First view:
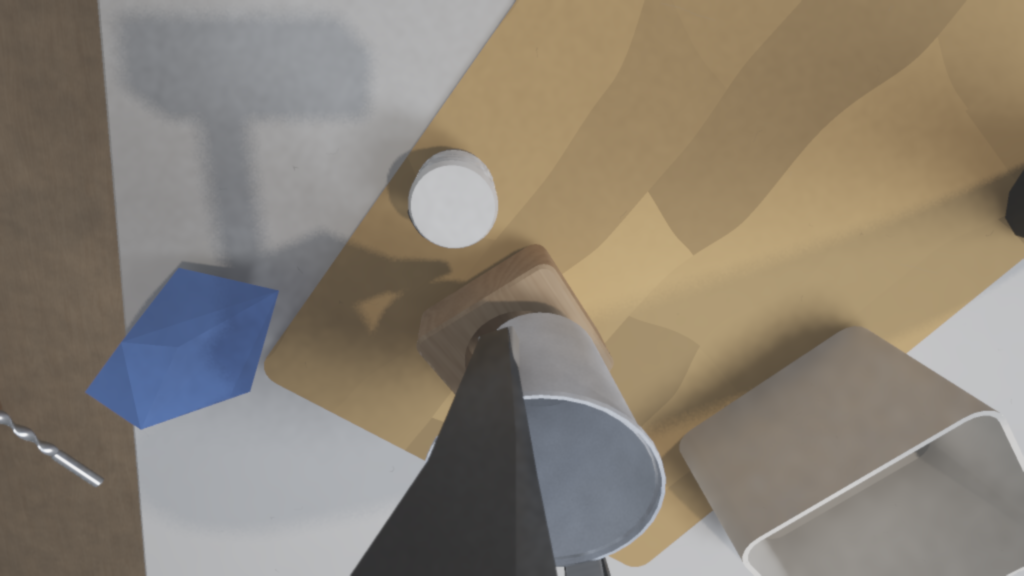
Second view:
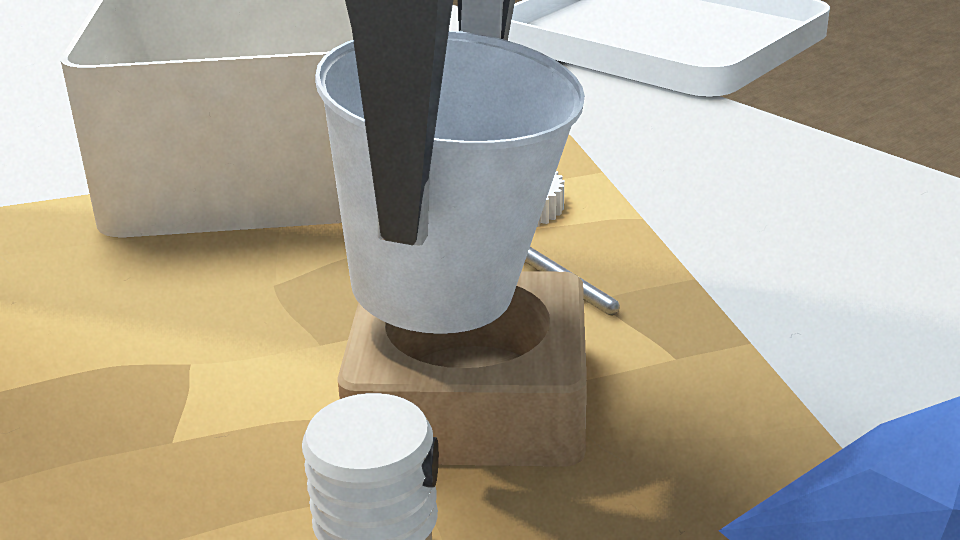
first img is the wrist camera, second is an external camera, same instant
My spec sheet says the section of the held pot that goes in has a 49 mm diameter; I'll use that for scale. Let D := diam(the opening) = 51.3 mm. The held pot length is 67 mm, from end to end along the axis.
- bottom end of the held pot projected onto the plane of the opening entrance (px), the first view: (536, 345)
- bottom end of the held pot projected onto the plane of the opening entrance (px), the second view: (434, 324)
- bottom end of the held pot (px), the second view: (432, 285)
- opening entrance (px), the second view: (467, 320)
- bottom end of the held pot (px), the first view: (540, 362)

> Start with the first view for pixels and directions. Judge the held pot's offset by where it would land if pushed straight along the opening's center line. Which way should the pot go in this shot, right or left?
It should go left.

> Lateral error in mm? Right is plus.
8.6 mm

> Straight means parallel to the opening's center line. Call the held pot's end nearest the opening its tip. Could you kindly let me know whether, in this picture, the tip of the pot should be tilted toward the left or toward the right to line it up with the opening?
The tip should be tilted toward the left.

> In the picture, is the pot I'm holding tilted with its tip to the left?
No
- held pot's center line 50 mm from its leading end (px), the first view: (541, 448)

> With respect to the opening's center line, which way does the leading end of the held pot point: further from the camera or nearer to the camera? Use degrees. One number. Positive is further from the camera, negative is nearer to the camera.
-1

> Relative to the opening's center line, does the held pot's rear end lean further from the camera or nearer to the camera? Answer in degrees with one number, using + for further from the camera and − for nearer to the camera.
+1
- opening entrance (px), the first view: (520, 360)

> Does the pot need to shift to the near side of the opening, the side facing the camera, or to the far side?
far

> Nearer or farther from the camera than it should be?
nearer
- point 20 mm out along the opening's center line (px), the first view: (524, 385)
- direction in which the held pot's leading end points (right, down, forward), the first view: [0.05, -0.45, 0.89]
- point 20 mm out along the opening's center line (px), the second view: (465, 264)
